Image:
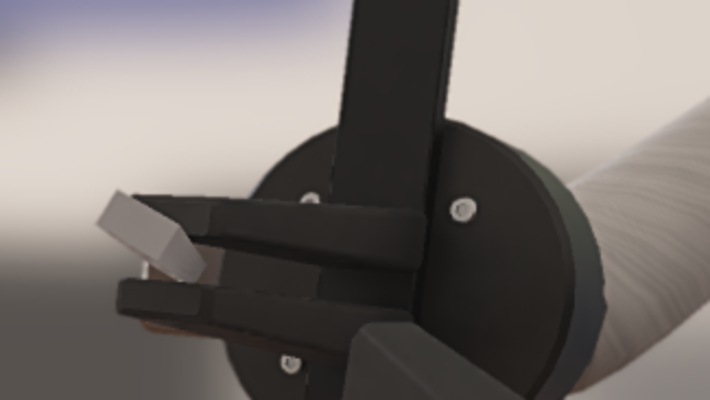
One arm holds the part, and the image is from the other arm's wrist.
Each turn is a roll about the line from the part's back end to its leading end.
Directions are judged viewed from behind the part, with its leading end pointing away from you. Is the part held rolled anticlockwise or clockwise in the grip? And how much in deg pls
Anticlockwise, 25 degrees
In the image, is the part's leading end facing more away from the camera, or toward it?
Toward
